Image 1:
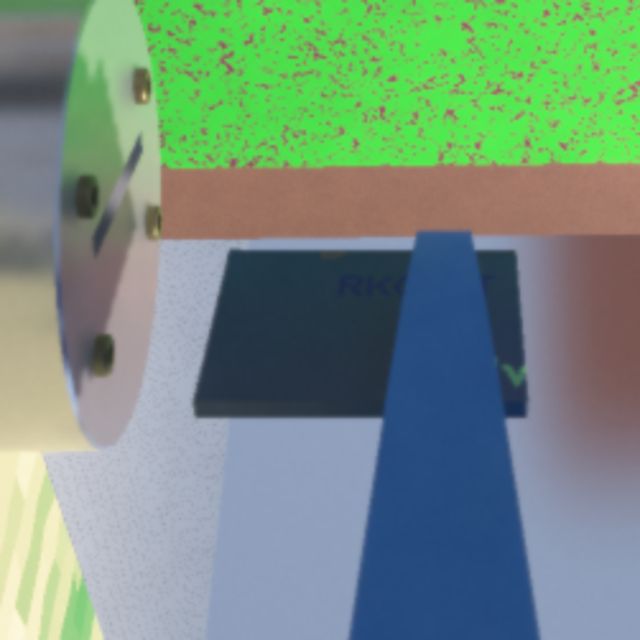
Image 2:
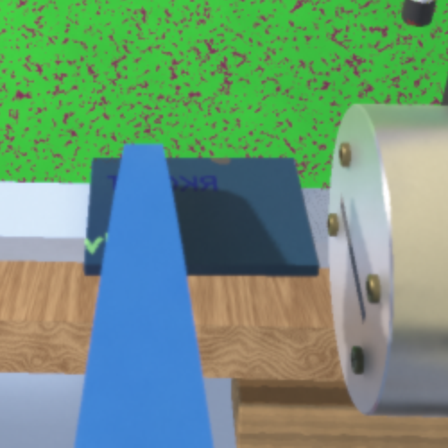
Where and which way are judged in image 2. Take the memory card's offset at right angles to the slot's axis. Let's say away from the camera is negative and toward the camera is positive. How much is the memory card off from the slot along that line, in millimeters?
+13.0 mm
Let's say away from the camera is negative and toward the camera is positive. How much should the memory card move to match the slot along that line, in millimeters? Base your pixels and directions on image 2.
-13.0 mm
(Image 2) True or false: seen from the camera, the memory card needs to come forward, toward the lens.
False
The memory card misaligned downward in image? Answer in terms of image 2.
No
